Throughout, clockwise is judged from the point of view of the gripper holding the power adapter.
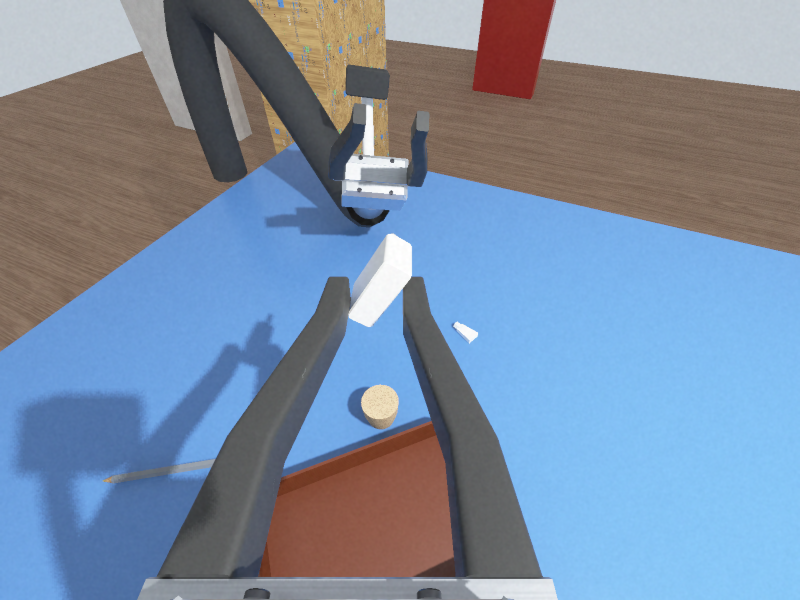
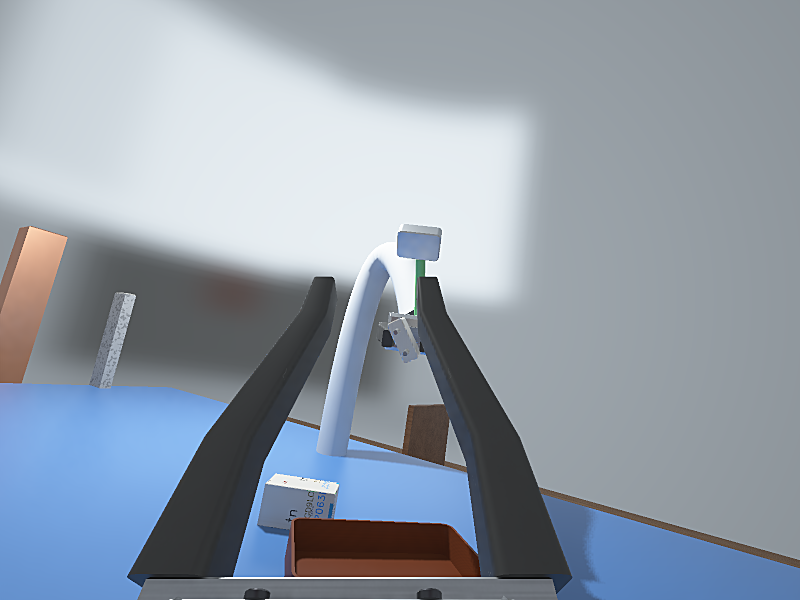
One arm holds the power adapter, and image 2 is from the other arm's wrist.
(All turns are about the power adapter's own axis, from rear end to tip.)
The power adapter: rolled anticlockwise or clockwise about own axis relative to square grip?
clockwise
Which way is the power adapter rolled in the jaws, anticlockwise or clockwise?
clockwise
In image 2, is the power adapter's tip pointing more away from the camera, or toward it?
toward
